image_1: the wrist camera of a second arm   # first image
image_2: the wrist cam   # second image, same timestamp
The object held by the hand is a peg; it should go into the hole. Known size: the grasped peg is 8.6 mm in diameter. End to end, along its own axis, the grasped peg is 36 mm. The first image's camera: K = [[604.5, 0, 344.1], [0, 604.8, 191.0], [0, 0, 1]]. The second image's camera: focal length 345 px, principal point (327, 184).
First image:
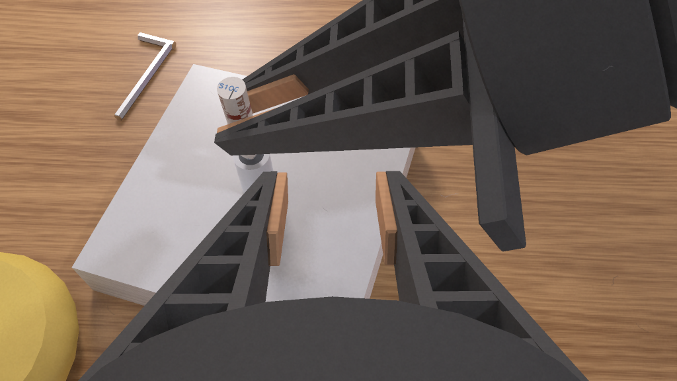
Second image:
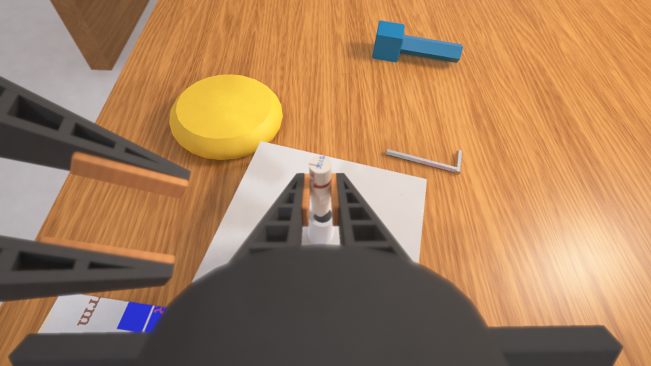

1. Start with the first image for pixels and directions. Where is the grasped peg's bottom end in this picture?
(250, 154)
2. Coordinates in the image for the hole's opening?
(251, 154)
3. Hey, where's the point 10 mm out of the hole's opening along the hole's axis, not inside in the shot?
(246, 137)
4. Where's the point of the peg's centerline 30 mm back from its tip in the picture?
(234, 100)
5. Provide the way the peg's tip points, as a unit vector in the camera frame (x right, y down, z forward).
[0.02, 0.49, 0.87]
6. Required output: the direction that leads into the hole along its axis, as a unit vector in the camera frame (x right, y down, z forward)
[0.02, 0.53, 0.85]
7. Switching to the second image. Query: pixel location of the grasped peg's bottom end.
(320, 212)
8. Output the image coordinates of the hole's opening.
(322, 214)
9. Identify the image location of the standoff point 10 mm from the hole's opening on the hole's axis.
(323, 203)
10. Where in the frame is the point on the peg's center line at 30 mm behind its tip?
(320, 173)
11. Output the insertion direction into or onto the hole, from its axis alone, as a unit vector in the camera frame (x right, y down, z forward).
[-0.06, 0.57, 0.82]
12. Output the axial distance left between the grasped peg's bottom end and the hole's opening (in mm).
1 mm
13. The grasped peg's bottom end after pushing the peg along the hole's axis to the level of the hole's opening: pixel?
(320, 214)
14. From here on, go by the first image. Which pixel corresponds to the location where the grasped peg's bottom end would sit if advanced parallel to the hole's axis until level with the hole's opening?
(250, 156)
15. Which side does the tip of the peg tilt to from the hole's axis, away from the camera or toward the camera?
away
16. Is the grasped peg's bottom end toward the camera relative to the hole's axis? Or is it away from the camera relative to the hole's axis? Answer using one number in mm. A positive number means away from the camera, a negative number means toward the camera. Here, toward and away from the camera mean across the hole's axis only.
-1
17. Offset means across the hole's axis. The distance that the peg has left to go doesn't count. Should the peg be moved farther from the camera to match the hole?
Yes
